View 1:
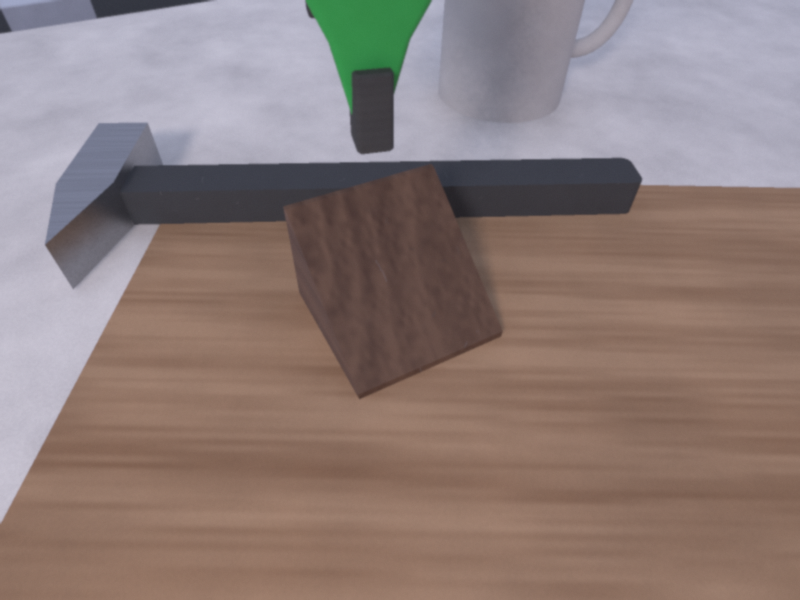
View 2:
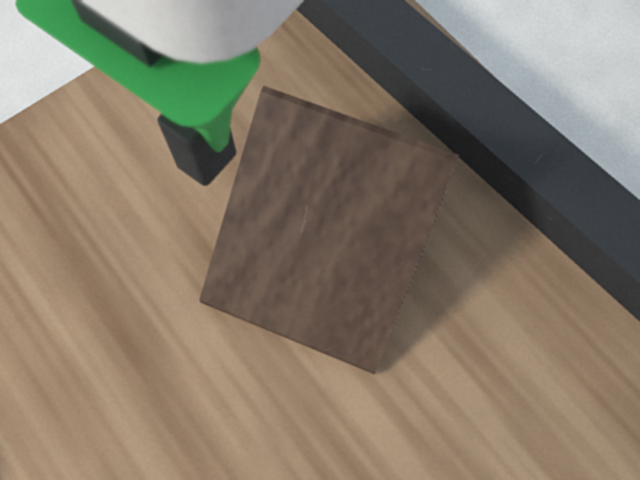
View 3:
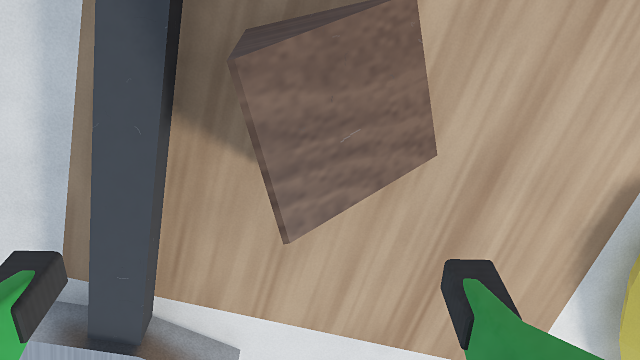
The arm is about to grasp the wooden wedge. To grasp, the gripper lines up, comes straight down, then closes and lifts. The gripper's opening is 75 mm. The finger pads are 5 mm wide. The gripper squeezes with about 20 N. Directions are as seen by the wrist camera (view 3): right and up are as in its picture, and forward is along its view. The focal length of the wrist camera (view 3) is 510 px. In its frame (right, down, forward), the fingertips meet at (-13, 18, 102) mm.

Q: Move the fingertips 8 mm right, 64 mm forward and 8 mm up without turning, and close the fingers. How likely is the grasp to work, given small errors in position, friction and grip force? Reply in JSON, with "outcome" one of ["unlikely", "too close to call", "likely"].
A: {"outcome": "unlikely"}

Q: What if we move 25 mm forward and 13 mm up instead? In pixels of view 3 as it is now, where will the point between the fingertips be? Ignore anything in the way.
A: (268, 199)

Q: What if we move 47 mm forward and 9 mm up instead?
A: (275, 212)

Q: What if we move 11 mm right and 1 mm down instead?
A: (309, 276)

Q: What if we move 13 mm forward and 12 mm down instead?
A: (263, 311)

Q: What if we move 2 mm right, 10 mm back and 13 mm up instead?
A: (258, 207)

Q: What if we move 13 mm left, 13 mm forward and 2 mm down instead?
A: (206, 268)
